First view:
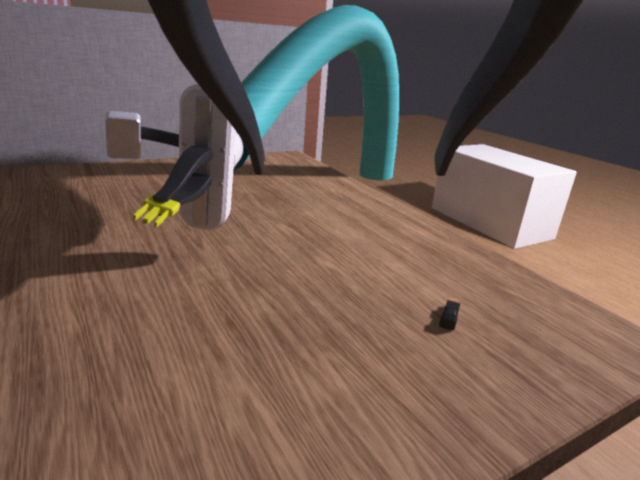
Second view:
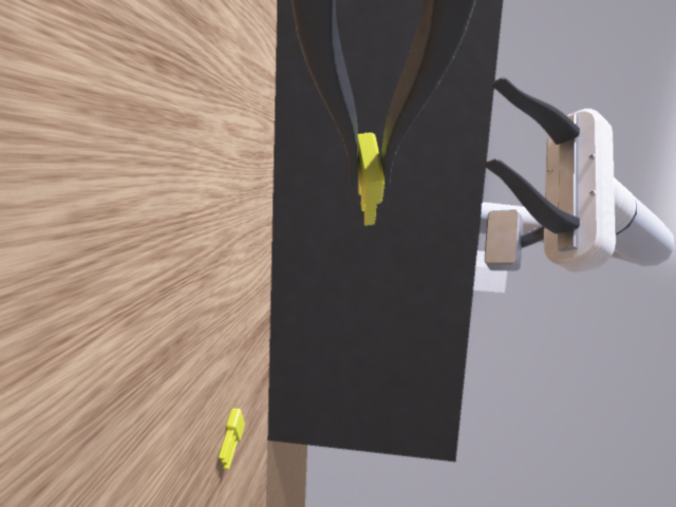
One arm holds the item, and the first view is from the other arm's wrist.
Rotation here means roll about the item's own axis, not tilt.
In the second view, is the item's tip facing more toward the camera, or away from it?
away
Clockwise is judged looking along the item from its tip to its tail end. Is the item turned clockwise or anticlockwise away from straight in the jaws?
clockwise
